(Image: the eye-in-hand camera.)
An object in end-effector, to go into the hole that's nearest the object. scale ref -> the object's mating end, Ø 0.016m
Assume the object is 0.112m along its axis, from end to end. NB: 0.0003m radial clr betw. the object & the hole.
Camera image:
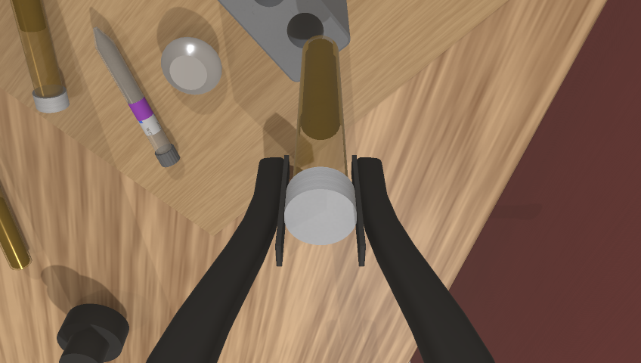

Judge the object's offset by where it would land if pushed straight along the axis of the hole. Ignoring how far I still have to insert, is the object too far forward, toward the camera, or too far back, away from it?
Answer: It's too far back.
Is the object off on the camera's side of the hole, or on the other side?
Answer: the other side
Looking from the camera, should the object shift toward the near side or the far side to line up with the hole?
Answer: Near side
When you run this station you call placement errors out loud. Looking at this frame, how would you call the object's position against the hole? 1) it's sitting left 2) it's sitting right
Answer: 2
